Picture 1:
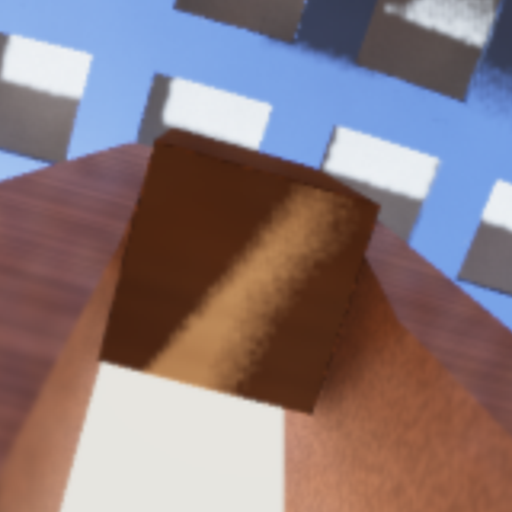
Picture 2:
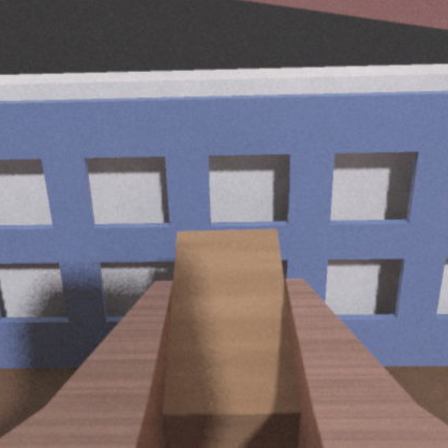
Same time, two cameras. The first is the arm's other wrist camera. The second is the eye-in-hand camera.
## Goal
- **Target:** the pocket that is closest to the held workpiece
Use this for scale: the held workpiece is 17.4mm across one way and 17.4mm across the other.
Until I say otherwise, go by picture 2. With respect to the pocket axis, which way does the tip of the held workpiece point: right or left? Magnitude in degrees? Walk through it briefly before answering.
Tip at [228, 264]
30 mm back along its center line: [232, 423]
If it were straight, that would be at [229, 395]
The difference has a component of 1.0 px right
At about 7.31 px/mm, that's 1.0 / 7.31 = 0.1 mm
Its rear end leans asin(0.1 / 30) = 0° that way
Final answer: 0°

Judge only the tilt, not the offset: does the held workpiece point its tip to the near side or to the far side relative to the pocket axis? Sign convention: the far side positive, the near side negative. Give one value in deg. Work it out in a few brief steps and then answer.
Tip at [228, 264]
30 mm back along its center line: [232, 423]
If it were straight, that would be at [229, 395]
The difference has a component of 32.6 px to the far side
At about 5.37 px/mm, that's 32.6 / 5.37 = 6.1 mm
Its rear end leans asin(6.1 / 30) = 12° that way, so its tip points to the near side
Final answer: -12

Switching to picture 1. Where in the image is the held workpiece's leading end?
[224, 218]

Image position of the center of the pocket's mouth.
[196, 145]

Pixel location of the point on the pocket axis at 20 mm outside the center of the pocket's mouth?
[187, 184]

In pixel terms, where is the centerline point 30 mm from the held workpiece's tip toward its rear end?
[234, 274]

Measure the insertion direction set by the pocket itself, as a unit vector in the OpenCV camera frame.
[-0.02, -0.43, 0.91]

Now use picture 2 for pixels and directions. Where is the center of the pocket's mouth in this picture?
[249, 191]

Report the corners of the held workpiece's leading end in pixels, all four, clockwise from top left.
[177, 230], [276, 228], [274, 295], [184, 297]

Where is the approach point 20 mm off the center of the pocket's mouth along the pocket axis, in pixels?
[253, 238]

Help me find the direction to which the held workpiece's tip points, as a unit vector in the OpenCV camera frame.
[0.01, -0.58, 0.82]

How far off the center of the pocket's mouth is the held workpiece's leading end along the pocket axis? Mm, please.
28.7 mm

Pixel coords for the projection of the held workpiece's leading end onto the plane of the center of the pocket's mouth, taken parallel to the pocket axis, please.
[227, 191]

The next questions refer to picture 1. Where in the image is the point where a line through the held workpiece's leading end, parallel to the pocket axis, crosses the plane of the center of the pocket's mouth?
[228, 154]

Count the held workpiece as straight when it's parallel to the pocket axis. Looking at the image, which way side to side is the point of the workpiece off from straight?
Left

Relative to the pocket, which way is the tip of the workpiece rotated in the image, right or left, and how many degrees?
Left, 3 degrees
